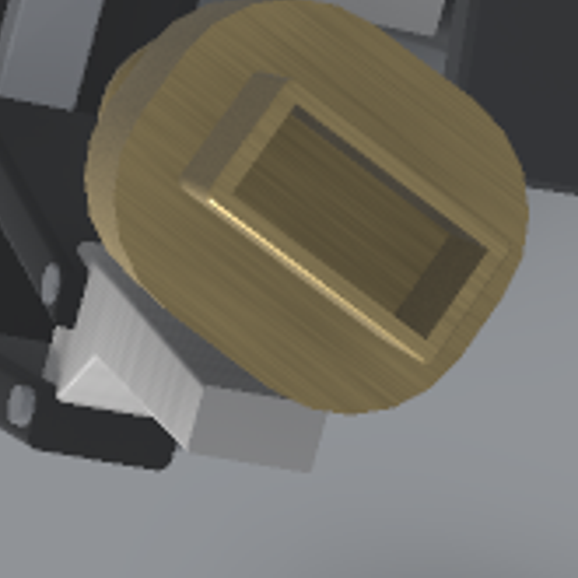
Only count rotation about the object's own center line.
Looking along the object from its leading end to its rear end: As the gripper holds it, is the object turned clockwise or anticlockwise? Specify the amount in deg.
23° clockwise
